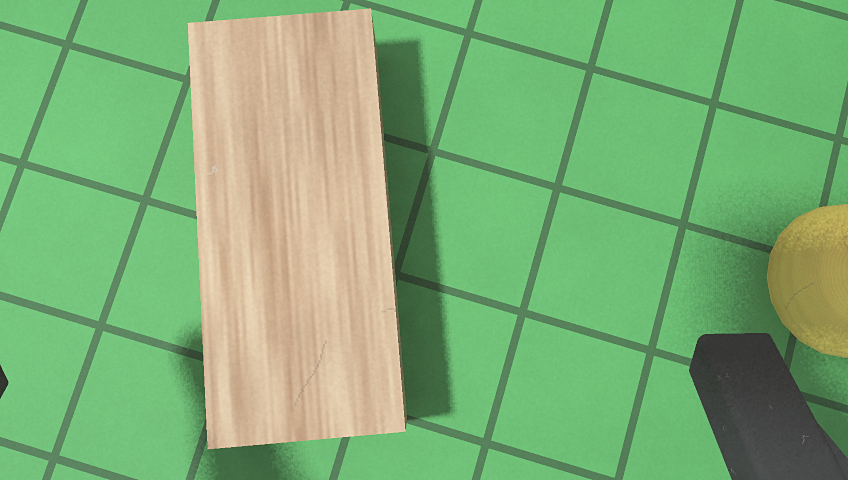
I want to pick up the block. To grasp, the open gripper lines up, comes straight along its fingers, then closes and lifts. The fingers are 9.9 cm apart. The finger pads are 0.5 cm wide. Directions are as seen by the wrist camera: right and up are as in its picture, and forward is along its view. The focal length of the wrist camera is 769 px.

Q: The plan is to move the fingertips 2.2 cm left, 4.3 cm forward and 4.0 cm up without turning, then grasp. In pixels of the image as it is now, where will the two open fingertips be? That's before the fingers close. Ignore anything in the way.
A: (8, 129) and (505, 122)

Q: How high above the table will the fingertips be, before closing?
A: 1.2 cm

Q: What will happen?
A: It's held firmly, and lifts cleanly.
